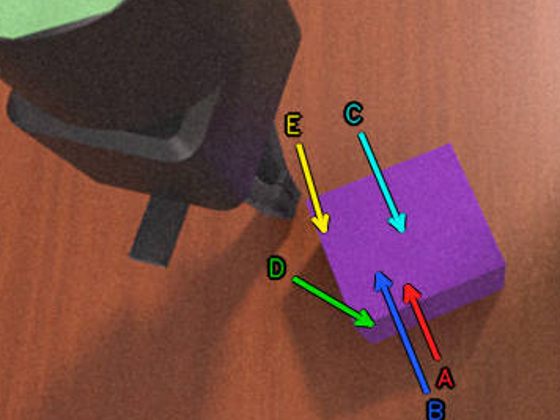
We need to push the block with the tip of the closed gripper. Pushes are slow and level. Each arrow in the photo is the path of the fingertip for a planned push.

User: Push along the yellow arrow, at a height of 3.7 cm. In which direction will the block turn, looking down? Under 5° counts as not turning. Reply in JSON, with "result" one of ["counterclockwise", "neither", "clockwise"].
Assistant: {"result": "counterclockwise"}
